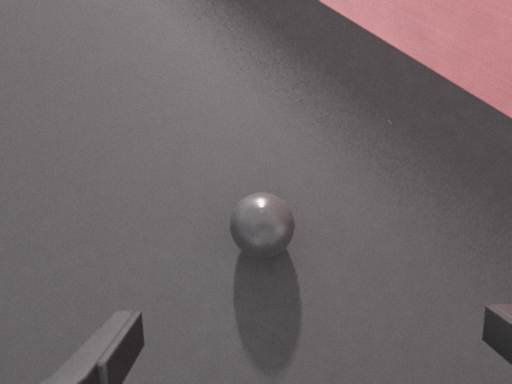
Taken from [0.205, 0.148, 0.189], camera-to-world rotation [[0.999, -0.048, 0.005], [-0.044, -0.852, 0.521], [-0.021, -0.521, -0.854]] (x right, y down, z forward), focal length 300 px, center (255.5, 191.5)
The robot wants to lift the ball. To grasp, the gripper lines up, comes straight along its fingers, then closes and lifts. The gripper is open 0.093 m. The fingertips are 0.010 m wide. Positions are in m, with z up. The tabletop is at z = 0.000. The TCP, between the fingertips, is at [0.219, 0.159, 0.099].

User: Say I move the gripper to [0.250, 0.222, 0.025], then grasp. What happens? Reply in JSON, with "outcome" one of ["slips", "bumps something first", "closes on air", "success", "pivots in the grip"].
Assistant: {"outcome": "bumps something first"}

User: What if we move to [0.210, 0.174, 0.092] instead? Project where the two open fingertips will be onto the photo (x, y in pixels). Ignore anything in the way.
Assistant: [132, 280] and [422, 275]

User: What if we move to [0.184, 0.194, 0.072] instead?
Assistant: [94, 249] and [319, 244]

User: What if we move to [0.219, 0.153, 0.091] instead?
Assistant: [149, 355] and [475, 349]
